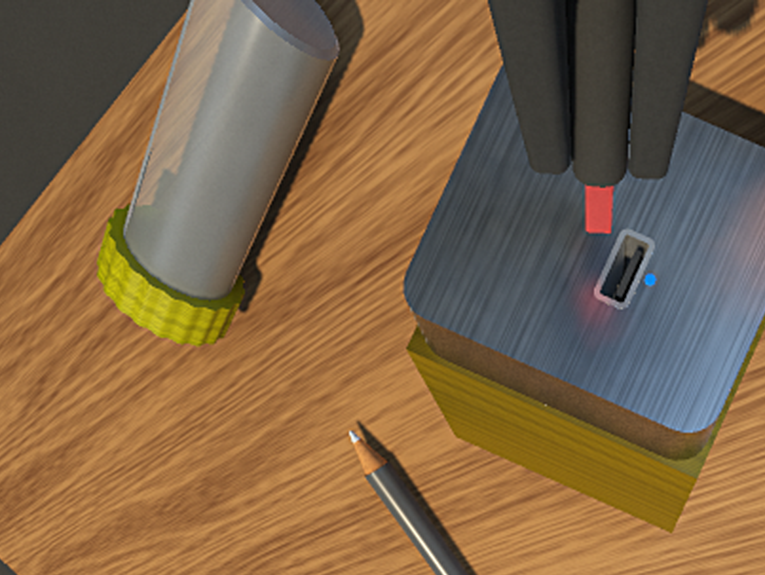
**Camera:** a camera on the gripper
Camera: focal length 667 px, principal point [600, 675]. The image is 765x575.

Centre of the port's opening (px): [624, 268]
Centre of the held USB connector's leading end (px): [600, 201]
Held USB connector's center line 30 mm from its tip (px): [602, 25]
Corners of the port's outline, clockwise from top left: [625, 233], [649, 244], [622, 304], [598, 293]
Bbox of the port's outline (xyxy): [598, 233, 649, 304]
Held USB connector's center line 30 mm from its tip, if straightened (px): [600, 35]
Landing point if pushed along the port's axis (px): [600, 230]
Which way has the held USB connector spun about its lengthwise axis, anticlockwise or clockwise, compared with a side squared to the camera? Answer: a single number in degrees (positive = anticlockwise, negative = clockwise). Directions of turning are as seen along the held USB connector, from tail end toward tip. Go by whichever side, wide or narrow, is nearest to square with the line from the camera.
-2
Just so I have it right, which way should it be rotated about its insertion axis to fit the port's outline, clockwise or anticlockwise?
Clockwise
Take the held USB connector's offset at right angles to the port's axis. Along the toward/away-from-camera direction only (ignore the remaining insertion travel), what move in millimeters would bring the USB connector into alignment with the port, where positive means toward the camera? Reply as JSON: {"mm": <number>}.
{"mm": 7}
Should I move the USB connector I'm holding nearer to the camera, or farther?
I should move it nearer.
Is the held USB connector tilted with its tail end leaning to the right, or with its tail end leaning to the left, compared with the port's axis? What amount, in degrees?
0°
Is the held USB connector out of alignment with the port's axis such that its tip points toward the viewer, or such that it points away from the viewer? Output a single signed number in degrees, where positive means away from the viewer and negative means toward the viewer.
-3
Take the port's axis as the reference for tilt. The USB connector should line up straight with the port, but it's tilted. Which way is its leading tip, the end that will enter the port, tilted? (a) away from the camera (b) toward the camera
b
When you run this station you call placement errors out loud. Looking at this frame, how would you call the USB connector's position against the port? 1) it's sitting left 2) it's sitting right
1
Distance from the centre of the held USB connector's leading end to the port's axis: 0.009 m
